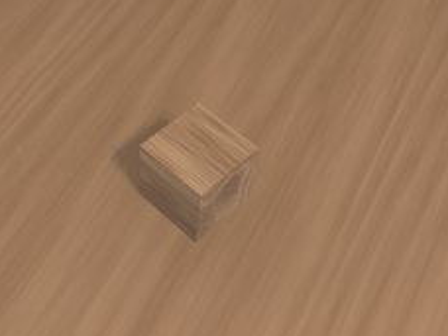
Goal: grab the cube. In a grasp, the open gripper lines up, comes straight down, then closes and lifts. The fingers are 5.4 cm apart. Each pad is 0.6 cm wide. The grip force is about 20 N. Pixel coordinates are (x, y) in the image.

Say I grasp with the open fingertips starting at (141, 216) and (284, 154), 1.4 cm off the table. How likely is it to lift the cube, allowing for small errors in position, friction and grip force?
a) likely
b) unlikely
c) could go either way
a
